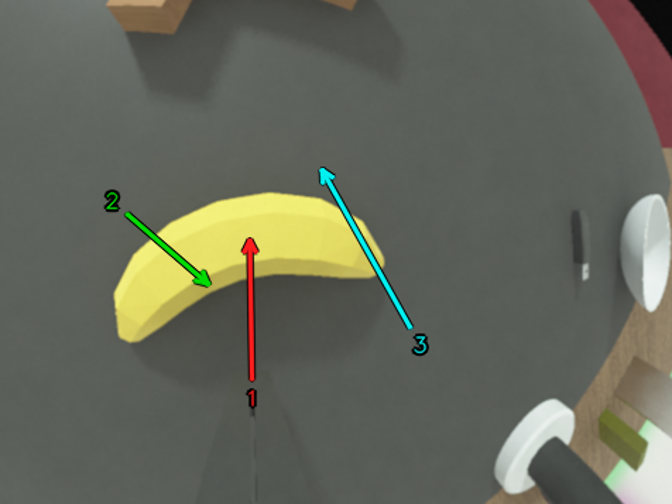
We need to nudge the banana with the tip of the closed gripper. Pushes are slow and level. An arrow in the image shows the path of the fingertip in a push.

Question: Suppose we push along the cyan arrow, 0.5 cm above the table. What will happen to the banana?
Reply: It slides, and turns counterclockwise by about 35° (seen from above).
